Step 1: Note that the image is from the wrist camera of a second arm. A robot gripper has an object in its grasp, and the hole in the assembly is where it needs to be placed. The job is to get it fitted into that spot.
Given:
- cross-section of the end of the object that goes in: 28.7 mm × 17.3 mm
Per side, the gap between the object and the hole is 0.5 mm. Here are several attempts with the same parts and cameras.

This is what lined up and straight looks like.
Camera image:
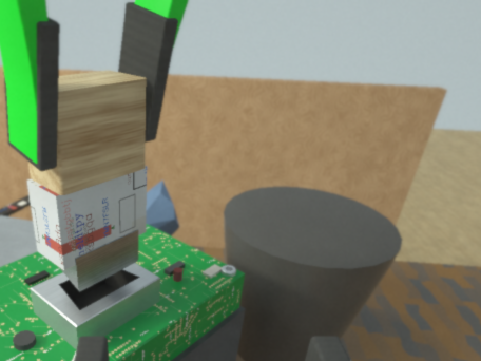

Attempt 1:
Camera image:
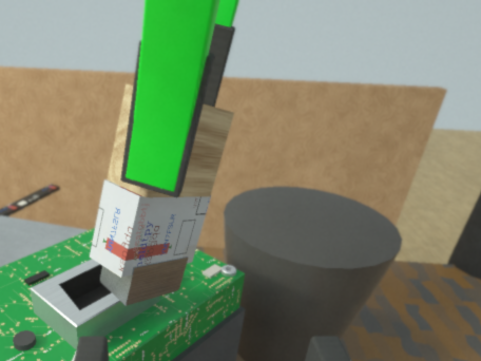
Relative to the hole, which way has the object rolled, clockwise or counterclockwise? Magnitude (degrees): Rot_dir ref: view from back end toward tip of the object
0°

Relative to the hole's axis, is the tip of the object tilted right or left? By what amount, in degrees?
Left, 13°
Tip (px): (137, 287)

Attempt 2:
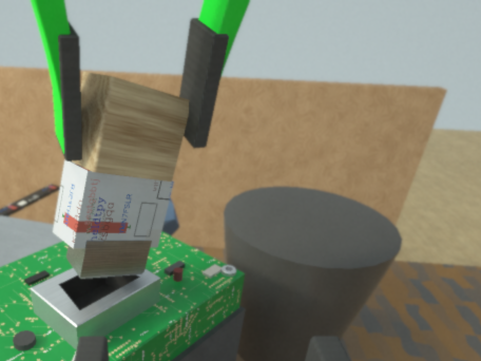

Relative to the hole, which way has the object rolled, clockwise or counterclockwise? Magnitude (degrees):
Clockwise, 9°

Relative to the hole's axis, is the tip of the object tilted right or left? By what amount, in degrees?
Left, 14°
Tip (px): (101, 267)

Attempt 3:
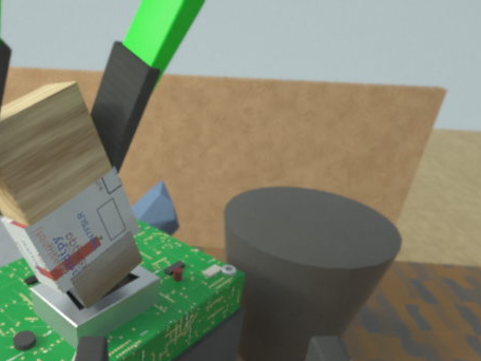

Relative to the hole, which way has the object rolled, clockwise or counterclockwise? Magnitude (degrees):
0°

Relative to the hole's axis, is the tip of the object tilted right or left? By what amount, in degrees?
Right, 19°
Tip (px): (102, 278)

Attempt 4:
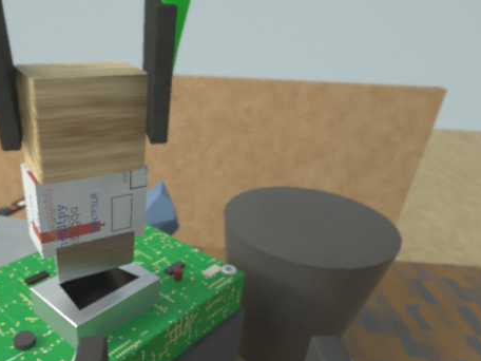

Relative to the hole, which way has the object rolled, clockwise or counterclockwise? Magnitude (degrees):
Clockwise, 16°

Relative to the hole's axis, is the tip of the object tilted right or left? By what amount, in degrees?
Left, 2°
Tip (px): (89, 260)

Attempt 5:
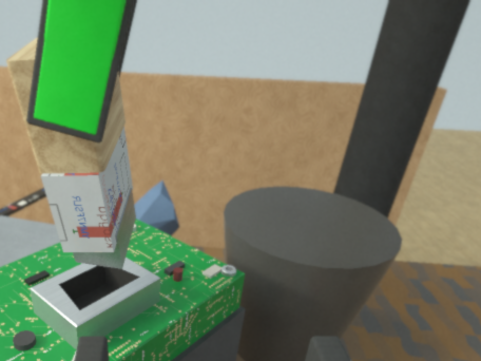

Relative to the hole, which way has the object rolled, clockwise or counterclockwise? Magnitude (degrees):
Counterclockwise, 38°

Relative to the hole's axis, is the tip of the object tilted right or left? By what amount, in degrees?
Right, 7°
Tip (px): (106, 243)

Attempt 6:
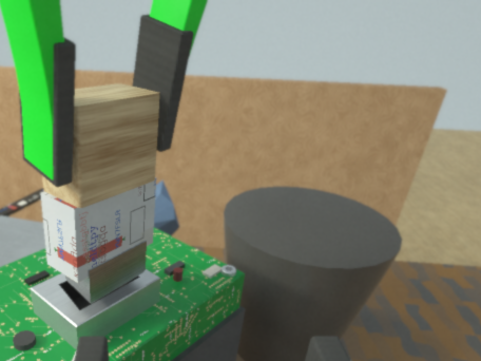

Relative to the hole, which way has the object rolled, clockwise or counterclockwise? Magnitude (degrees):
Counterclockwise, 4°

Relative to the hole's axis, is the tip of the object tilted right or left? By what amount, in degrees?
Left, 2°
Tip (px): (103, 278)

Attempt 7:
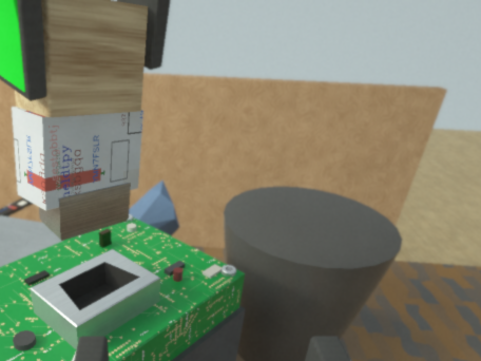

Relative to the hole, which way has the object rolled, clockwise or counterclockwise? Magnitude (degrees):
0°

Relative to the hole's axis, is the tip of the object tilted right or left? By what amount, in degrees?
Left, 4°
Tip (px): (81, 222)
